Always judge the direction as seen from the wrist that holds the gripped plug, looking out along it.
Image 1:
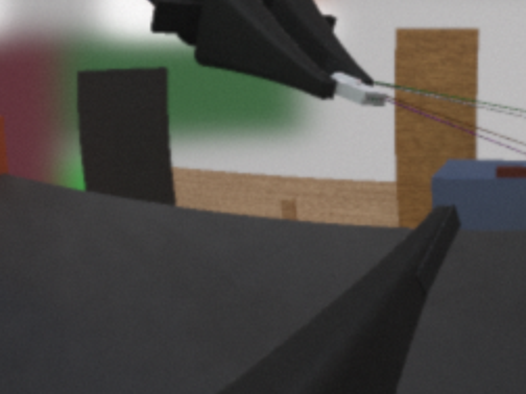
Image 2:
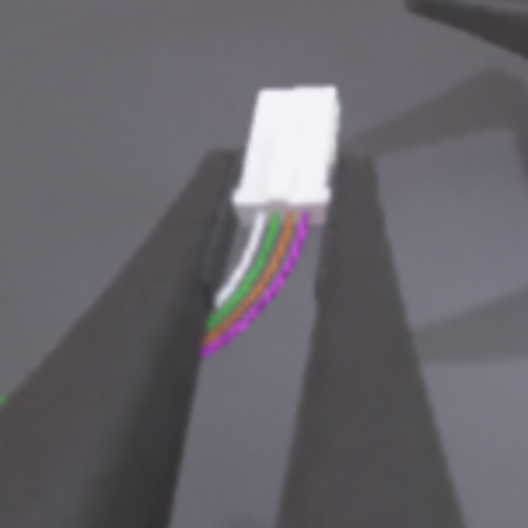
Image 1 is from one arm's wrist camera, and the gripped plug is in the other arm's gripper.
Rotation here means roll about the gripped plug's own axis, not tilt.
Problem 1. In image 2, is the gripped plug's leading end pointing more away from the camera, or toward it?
Away

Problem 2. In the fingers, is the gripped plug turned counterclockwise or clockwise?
Counterclockwise

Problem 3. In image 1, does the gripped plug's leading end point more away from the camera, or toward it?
Toward
